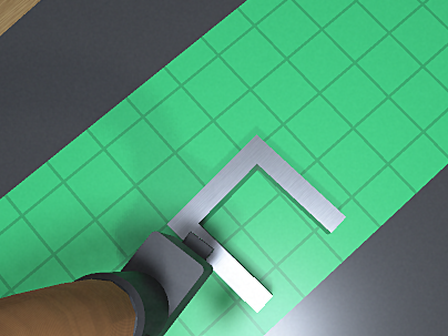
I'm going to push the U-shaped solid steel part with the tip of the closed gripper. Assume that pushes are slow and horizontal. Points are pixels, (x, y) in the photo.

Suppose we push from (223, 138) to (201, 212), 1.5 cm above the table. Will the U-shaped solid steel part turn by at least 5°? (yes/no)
yes
